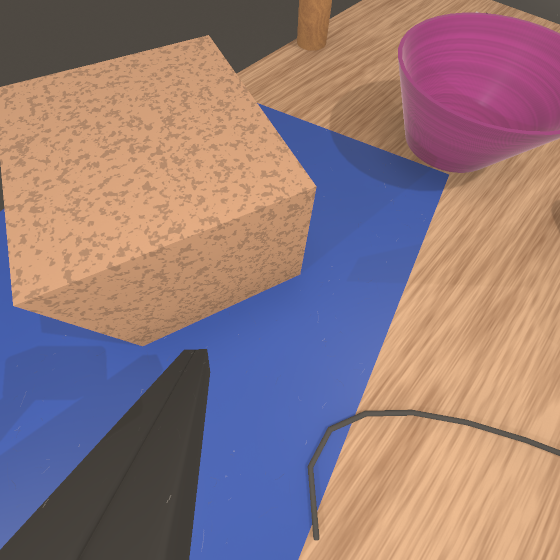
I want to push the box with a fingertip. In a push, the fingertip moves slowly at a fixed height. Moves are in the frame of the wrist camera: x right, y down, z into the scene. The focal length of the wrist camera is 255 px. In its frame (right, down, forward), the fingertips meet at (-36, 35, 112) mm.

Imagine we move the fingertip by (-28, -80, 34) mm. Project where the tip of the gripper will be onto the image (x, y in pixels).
(168, 200)

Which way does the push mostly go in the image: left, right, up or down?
up

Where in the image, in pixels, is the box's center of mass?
(174, 198)

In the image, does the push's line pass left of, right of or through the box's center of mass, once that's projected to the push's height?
Through it

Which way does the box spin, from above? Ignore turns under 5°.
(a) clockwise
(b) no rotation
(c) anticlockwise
b

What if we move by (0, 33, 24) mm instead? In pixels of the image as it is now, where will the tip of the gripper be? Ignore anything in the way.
(212, 407)

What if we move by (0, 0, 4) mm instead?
(200, 356)

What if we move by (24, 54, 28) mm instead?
(258, 440)

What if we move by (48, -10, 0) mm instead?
(306, 337)

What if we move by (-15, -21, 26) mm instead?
(186, 305)

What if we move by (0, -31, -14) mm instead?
(186, 290)

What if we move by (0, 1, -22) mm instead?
(178, 380)

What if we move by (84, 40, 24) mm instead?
(369, 419)
